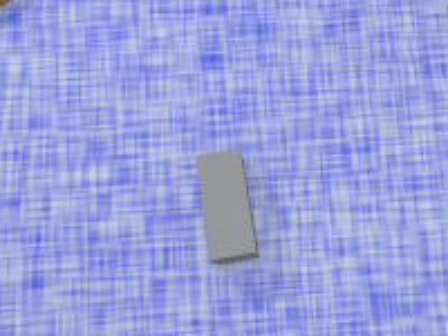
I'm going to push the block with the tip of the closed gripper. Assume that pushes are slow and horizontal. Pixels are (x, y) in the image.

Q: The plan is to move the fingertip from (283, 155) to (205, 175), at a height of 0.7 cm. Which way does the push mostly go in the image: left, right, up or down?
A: left

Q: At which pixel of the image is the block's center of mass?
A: (228, 207)

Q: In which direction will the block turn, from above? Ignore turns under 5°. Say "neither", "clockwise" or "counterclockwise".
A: counterclockwise
